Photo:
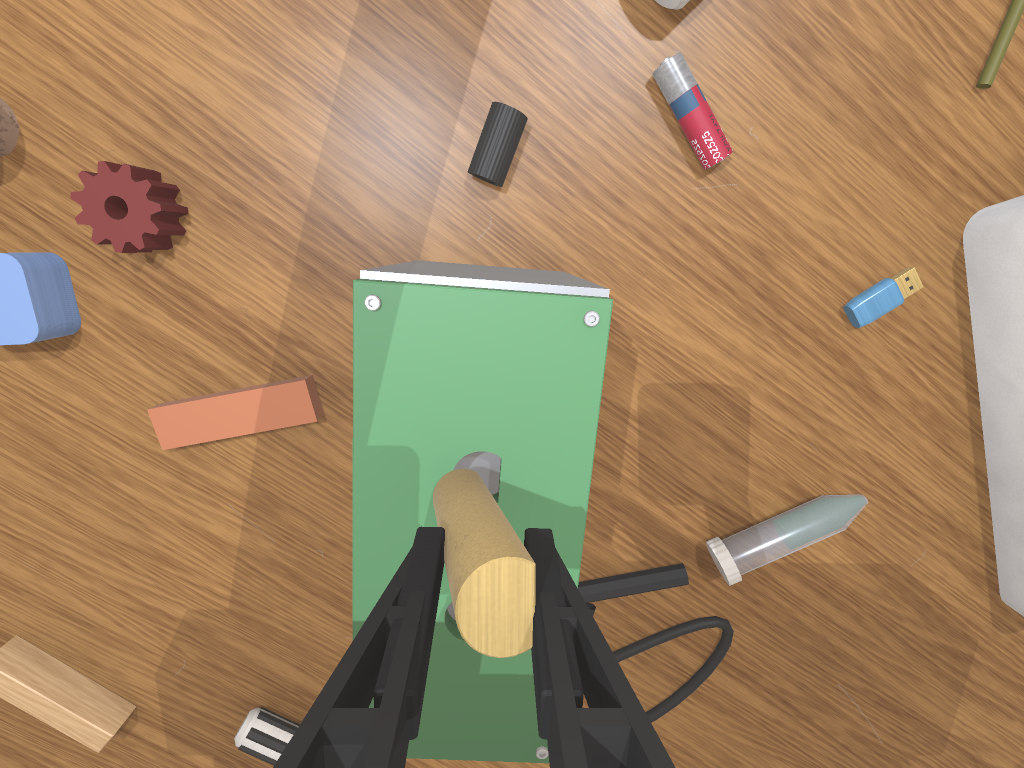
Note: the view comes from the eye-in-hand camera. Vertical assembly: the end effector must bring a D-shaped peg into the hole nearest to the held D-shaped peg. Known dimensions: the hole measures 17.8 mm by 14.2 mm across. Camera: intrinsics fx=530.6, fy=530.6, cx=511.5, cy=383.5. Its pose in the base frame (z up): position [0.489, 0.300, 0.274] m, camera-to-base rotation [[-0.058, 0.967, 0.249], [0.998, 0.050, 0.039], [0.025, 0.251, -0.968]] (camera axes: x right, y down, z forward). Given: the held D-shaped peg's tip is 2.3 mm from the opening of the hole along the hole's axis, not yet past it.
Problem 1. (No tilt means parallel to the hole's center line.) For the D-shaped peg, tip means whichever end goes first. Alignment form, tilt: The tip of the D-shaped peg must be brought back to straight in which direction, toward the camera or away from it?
The tip must be brought back 12.9° toward the camera.
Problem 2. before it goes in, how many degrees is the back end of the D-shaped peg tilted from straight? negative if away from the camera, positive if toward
+12.9°
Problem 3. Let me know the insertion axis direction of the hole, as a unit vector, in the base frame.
[0.00, 0.00, -1.00]
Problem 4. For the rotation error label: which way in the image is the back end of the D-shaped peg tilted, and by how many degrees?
Right, 8.5°
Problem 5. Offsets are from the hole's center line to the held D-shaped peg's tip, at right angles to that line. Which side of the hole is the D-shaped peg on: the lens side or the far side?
the far side
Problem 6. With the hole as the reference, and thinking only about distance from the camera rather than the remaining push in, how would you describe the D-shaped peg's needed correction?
Closer to the camera
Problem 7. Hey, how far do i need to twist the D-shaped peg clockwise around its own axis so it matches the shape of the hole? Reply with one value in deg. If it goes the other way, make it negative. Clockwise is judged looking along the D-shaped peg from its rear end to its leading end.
2.5
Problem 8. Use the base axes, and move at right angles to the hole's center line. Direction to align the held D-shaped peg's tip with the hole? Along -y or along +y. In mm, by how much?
+y, 6 mm
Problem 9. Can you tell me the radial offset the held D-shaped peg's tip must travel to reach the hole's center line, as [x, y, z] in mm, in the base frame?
[-4.7, 5.7, 0.0]
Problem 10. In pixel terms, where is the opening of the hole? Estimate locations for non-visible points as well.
[481, 479]
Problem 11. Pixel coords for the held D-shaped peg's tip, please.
[461, 496]
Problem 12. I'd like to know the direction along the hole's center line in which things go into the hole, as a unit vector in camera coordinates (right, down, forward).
[-0.03, -0.25, 0.97]
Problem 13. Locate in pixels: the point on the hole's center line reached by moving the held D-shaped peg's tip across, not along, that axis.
[481, 482]
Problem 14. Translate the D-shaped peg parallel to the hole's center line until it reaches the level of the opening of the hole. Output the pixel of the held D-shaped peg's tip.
[462, 493]
